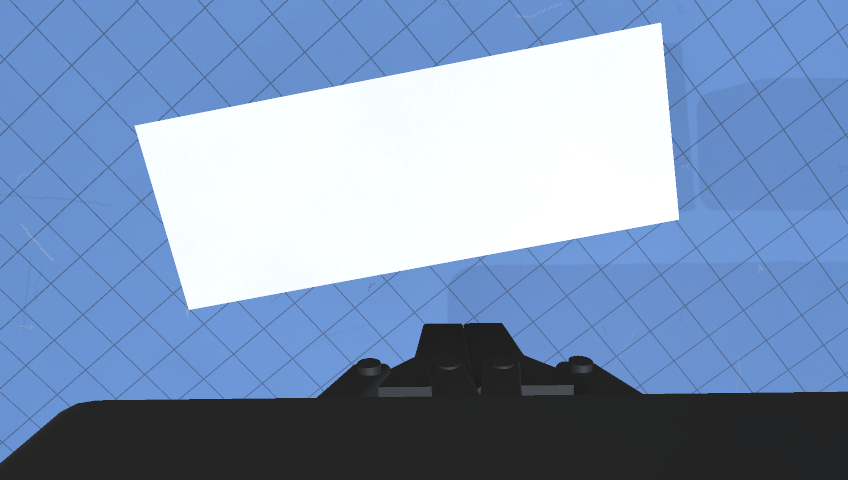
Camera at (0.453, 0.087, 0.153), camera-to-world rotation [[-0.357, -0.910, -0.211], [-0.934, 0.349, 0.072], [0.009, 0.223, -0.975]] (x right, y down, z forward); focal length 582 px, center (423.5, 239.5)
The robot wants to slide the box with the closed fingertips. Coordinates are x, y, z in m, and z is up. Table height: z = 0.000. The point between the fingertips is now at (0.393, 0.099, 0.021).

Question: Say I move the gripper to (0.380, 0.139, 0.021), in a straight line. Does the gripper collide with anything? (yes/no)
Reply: no

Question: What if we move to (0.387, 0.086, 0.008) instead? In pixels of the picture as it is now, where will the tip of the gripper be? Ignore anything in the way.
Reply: (510, 342)
